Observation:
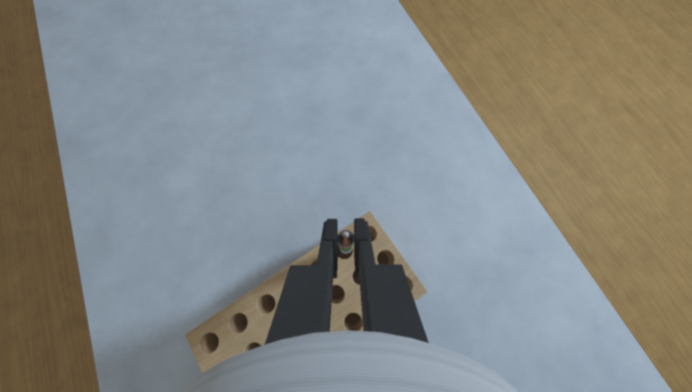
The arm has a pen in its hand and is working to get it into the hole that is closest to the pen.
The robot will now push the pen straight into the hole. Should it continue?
Yes. It's lined up and straight, so push it straight in.
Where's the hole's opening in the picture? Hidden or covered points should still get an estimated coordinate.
(344, 250)
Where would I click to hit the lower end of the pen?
(345, 247)
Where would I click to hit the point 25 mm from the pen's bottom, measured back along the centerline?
(345, 244)
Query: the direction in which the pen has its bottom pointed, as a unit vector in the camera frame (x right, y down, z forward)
[0.00, 0.28, 0.96]
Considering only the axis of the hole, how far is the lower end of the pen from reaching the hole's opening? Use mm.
Hard to tell when looking along the axis: probably 0 to 14 mm. A look from the side would help.
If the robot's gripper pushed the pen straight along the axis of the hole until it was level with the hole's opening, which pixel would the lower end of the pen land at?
(345, 248)
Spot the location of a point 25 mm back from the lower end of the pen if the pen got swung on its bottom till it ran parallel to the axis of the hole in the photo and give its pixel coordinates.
(345, 244)
